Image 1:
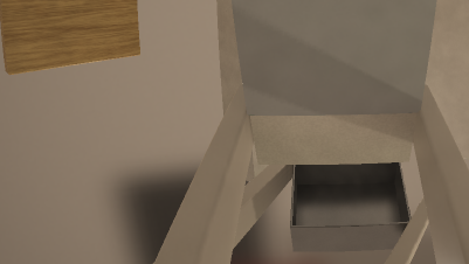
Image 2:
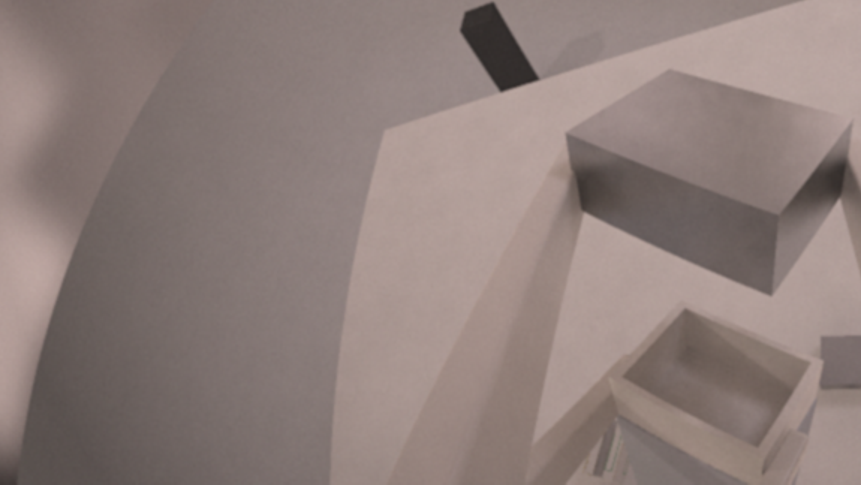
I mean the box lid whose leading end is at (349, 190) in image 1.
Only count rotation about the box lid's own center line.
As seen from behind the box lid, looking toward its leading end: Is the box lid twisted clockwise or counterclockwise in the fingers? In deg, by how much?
32° clockwise
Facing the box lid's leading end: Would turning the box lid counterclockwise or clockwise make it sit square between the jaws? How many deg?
32° clockwise
